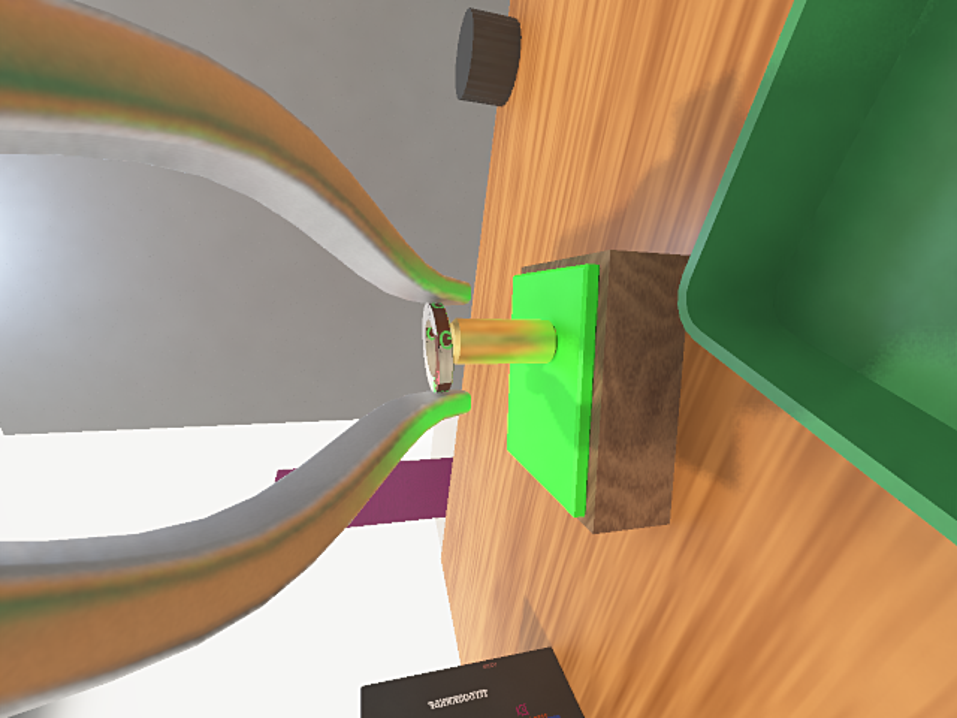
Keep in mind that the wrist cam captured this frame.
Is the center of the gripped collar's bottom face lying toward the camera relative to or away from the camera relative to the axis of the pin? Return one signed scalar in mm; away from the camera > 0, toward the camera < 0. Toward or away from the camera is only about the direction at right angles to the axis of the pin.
-0.4

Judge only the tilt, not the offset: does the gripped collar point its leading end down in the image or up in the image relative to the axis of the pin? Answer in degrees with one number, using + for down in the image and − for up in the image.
-5

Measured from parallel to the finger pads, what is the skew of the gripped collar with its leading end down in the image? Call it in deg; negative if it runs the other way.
-5

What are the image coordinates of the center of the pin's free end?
(451, 341)

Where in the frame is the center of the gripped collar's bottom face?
(443, 346)

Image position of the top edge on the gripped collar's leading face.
(439, 302)

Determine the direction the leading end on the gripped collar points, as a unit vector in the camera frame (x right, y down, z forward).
[0.96, -0.08, 0.27]

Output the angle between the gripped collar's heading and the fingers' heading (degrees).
49

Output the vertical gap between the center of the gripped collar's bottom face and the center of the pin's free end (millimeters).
2.5

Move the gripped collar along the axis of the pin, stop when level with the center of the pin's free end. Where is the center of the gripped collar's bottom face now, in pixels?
(451, 347)

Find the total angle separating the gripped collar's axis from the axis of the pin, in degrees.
5
